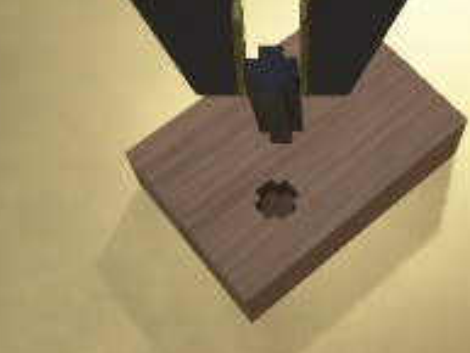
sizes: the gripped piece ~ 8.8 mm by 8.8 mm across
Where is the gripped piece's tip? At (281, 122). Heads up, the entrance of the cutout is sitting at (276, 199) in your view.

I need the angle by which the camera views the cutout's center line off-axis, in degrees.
22°
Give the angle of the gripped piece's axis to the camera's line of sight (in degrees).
17°
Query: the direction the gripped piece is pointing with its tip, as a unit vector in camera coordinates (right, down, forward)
[0.05, 0.32, 0.95]
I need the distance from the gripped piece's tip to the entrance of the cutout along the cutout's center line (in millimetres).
36.5 mm
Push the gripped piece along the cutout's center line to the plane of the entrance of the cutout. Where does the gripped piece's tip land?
(286, 191)
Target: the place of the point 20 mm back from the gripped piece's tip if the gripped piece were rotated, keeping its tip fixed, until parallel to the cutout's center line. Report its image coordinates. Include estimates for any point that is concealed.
(278, 71)
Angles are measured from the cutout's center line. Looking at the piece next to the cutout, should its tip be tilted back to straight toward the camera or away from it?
Its tip should be tilted back toward the camera.
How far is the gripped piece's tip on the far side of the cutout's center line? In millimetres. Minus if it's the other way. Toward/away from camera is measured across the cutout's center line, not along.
+1.9
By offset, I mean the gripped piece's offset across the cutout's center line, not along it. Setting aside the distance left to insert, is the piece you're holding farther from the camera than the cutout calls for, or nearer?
Farther
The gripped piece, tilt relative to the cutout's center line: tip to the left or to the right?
Right
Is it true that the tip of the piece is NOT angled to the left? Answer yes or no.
yes
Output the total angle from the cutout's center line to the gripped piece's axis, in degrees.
11°
